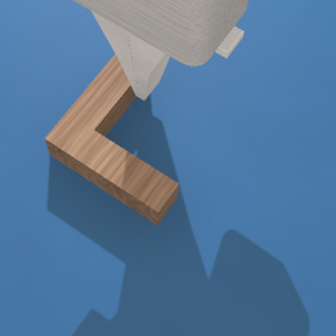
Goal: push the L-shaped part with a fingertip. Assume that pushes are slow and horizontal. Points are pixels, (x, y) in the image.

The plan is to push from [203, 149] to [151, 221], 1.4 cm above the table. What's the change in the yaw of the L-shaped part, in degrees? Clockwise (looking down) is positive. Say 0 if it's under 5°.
28

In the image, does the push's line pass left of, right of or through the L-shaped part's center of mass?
Right of it
